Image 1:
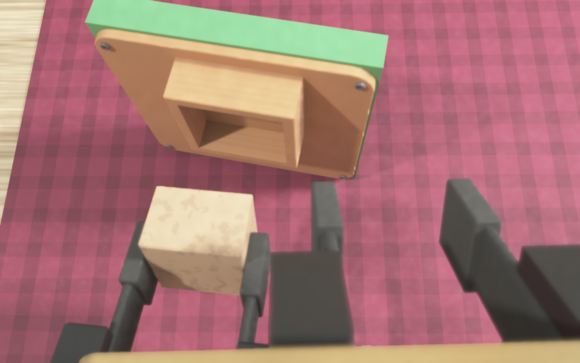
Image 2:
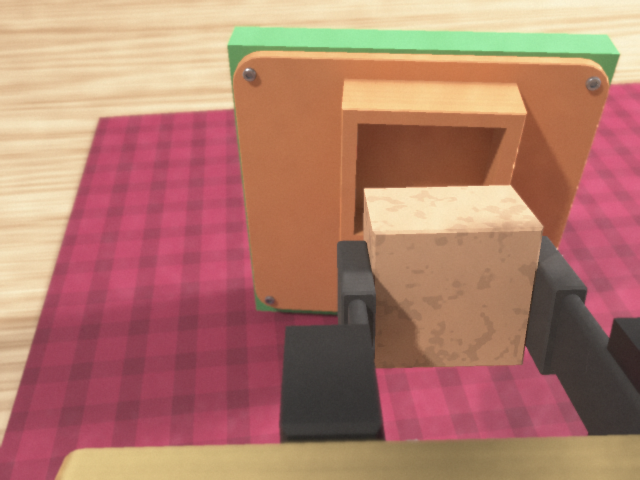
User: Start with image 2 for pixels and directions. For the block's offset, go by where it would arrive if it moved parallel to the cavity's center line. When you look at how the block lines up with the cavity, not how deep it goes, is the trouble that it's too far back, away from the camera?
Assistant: No
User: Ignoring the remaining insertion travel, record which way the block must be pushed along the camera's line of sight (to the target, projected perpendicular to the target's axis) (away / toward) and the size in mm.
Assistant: Away, 6.2 mm
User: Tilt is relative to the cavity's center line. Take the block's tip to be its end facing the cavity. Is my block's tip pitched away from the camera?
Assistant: Yes.
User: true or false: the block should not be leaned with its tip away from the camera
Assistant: true
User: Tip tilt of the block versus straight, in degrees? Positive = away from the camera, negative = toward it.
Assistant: +14°
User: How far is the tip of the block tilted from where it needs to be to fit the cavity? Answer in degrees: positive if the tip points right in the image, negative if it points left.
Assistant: -7°
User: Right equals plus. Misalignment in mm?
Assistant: 0.6 mm
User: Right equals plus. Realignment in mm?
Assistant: -0.6 mm
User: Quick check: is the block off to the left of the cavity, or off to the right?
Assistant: It's off to the right.
